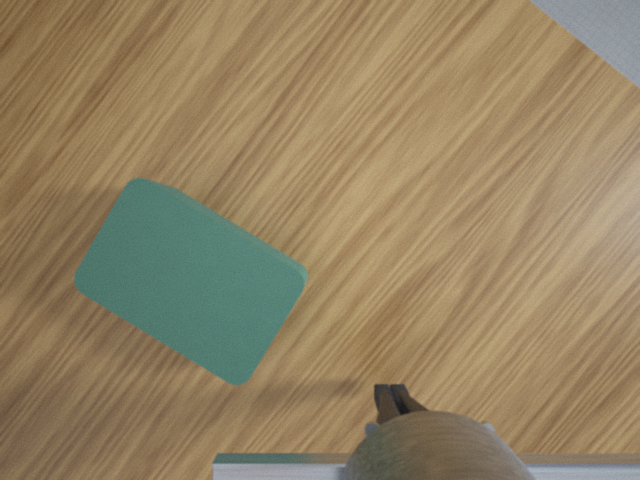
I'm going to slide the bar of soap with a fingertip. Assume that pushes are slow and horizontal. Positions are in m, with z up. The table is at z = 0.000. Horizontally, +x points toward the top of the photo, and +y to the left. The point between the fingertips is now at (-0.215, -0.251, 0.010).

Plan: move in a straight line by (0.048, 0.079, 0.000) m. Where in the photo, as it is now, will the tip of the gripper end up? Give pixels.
(232, 296)

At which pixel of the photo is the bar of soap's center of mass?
(199, 277)

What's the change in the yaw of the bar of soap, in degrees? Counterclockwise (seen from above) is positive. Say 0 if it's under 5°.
0

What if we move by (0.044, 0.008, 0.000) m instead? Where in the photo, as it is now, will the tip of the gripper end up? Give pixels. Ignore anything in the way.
(374, 304)
